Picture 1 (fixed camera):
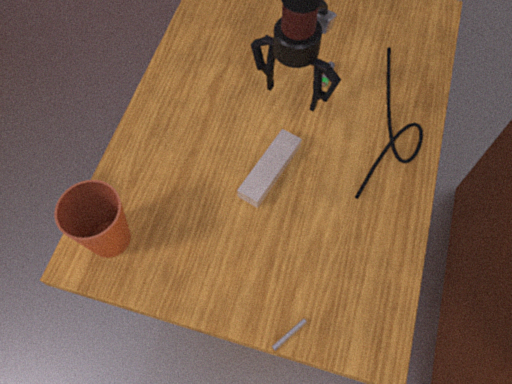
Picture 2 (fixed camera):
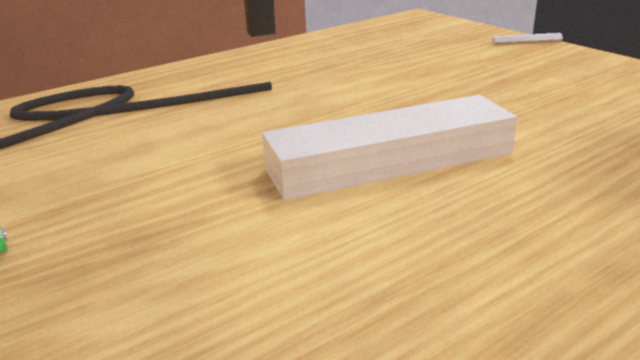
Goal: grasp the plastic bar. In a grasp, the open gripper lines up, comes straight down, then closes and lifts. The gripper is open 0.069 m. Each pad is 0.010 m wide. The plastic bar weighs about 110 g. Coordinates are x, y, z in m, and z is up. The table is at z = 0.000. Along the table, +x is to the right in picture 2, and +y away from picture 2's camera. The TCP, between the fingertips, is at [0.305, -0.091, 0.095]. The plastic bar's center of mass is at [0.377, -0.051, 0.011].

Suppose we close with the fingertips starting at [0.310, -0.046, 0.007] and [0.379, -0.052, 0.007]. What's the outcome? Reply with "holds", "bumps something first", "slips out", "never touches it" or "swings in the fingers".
bumps something first
